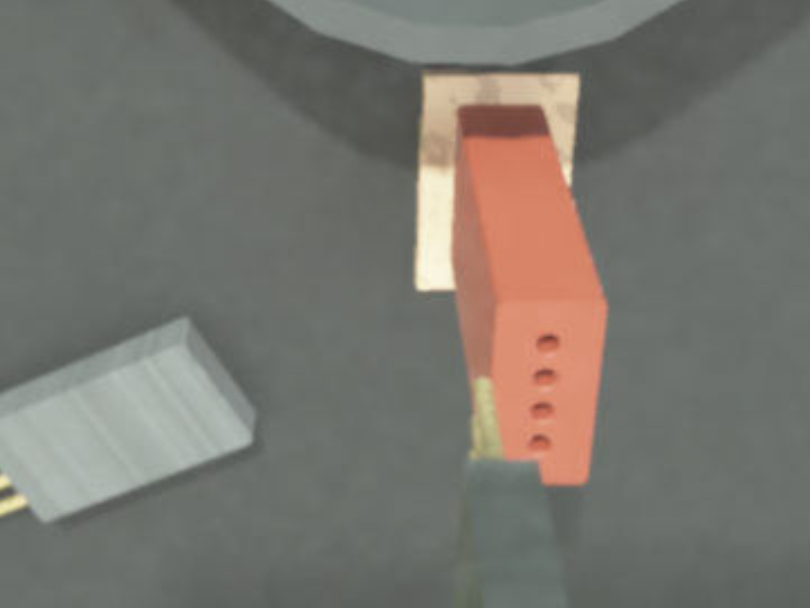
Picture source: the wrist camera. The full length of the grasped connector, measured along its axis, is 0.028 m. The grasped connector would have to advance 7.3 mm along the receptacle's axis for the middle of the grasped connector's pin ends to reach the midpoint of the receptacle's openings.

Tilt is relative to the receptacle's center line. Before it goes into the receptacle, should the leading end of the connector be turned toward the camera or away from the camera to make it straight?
away
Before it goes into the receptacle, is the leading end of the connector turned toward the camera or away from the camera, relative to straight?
toward
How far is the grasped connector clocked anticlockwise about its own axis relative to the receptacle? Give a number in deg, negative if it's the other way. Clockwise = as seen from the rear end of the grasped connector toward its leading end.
0
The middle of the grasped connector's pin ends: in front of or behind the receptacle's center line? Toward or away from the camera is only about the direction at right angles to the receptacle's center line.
in front
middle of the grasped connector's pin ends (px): [478, 438]
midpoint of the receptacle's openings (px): [543, 396]
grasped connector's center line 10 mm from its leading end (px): [502, 594]
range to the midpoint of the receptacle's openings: 8.4 cm
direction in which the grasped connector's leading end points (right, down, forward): [-0.02, -0.51, 0.86]
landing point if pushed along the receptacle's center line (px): [464, 350]
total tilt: 3°
